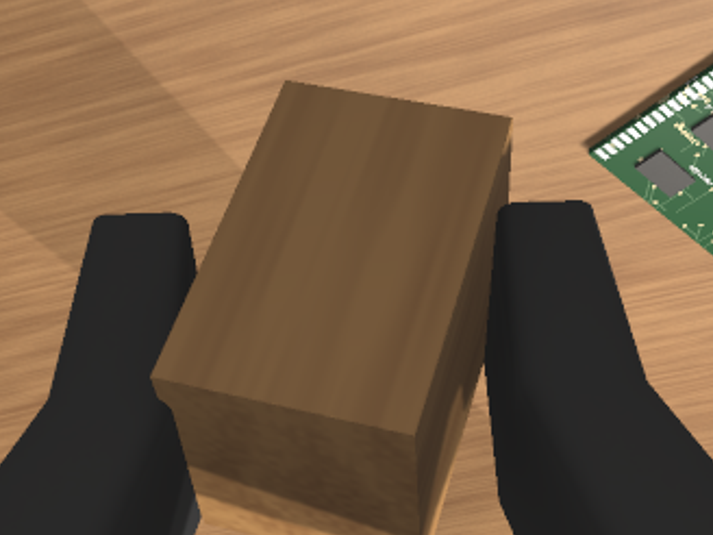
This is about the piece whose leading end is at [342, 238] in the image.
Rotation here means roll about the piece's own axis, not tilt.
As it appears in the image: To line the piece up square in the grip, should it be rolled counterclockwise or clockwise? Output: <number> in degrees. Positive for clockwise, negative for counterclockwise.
-18.3
